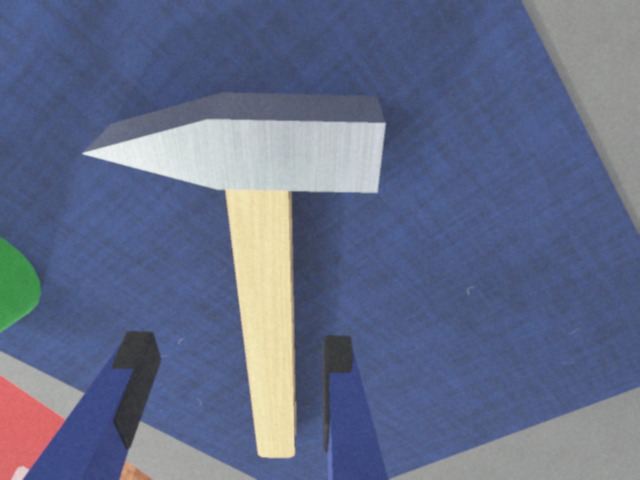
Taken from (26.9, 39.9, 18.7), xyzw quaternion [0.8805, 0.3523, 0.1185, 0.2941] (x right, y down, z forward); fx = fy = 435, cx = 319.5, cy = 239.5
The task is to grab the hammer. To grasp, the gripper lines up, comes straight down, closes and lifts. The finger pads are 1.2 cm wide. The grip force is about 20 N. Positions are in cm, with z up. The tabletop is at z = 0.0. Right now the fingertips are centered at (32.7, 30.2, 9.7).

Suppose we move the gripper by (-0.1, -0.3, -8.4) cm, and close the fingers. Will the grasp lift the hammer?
Yes.

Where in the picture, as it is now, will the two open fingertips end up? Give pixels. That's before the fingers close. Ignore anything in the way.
(206, 206) and (316, 209)

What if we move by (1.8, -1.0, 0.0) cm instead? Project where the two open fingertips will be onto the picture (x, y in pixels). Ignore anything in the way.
(188, 382) and (340, 385)

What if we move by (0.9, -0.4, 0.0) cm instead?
(176, 363) and (334, 366)

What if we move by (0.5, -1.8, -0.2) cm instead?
(145, 374) and (297, 376)

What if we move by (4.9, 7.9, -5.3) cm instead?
(422, 195) and (557, 198)
